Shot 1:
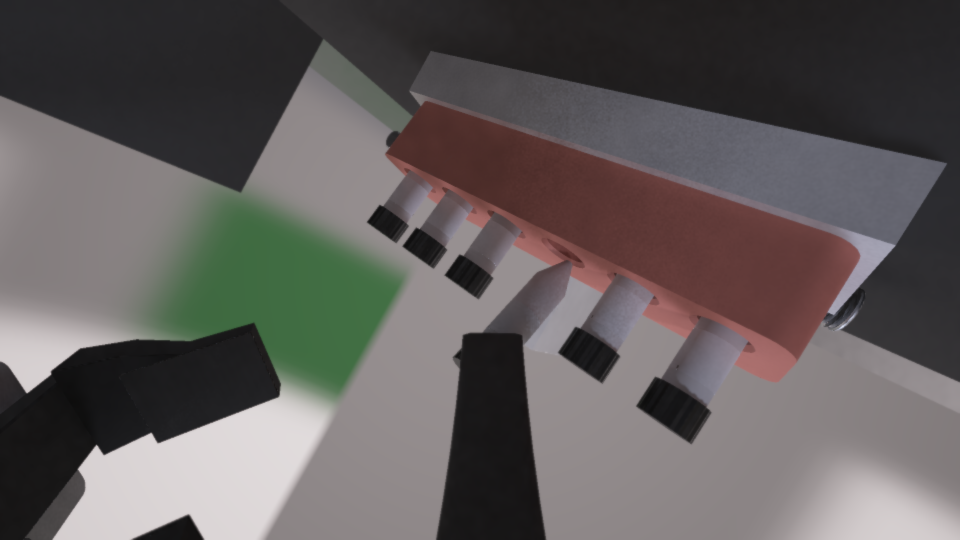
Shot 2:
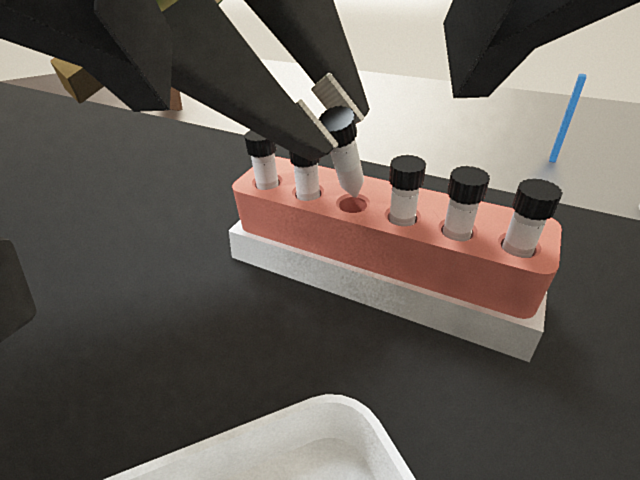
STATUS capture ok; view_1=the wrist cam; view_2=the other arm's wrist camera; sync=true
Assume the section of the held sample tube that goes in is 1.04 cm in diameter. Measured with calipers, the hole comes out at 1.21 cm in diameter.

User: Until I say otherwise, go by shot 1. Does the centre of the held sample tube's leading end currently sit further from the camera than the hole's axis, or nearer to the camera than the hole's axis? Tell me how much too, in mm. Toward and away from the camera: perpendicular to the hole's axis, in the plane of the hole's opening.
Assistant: 3.9 mm further
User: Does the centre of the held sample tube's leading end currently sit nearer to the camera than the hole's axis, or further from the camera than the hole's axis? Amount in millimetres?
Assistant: 3.9 mm further
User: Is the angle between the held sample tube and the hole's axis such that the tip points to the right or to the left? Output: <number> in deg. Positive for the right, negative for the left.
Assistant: 6
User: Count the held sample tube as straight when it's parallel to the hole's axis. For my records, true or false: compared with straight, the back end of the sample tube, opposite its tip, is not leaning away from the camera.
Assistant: True
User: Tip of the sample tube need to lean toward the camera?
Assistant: Yes
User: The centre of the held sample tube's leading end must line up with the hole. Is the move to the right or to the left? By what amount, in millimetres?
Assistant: 3.1 mm left
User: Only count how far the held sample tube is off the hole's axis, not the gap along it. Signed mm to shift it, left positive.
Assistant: 3.1 mm
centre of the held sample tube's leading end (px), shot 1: (568, 263)
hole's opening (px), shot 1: (562, 253)
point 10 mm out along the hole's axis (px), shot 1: (542, 282)
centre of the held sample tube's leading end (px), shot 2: (355, 195)
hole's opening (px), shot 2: (352, 202)
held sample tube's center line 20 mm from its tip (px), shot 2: (347, 163)
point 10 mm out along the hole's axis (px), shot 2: (353, 183)
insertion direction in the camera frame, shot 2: [0.05, 0.76, 0.64]
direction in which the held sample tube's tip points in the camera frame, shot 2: [0.23, 0.55, 0.81]
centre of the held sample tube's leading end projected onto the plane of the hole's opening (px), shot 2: (355, 196)
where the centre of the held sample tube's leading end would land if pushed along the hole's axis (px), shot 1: (570, 261)
